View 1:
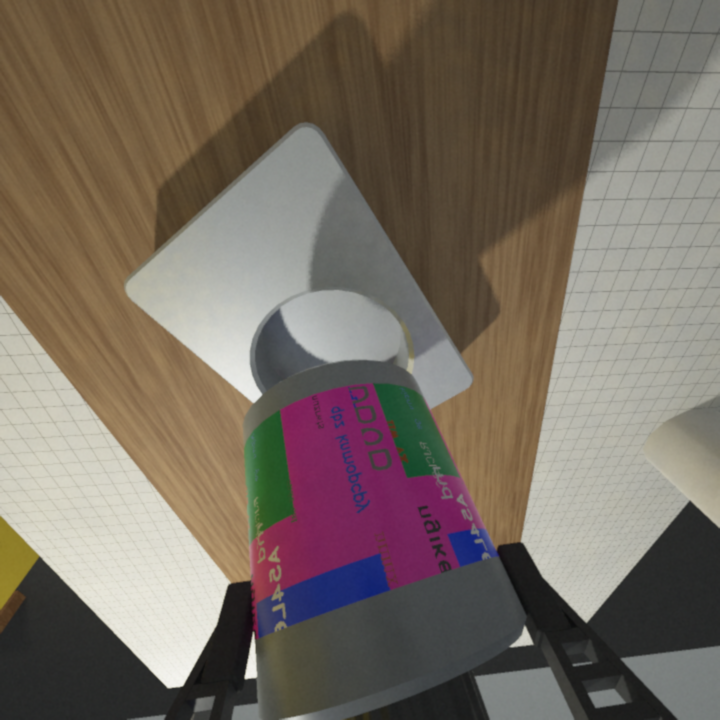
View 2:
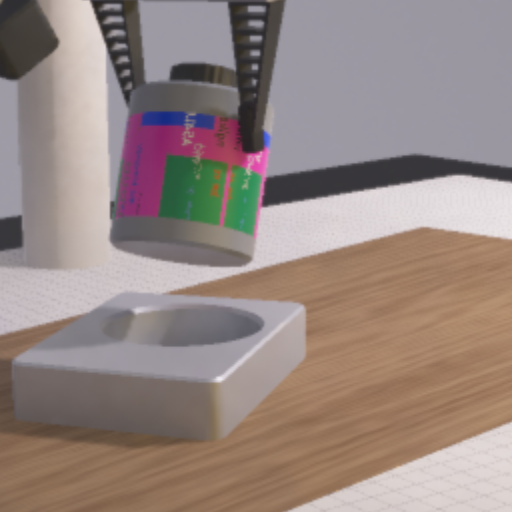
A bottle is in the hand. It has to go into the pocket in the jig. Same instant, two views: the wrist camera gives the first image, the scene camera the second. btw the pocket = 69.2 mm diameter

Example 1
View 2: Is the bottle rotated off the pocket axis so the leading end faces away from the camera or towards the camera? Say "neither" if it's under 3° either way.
Towards
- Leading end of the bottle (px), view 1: (334, 412)
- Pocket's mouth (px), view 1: (333, 366)
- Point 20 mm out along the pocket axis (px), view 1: (334, 393)
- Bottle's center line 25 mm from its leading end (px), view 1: (351, 479)
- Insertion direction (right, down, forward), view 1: [-0.09, -0.52, 0.85]
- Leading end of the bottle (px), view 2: (179, 254)
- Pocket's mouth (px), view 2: (180, 324)
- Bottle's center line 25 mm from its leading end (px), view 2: (187, 199)
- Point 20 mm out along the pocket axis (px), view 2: (179, 280)
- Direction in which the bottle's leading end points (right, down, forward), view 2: [-0.16, 0.98, -0.08]
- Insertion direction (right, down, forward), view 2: [0.05, 0.97, 0.24]
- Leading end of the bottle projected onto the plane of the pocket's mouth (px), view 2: (181, 324)
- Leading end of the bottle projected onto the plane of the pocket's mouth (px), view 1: (333, 366)
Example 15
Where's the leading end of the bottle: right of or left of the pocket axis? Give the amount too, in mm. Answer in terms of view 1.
0.3 mm left
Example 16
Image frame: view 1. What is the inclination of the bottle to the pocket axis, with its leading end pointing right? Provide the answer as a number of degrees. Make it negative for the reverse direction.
-11
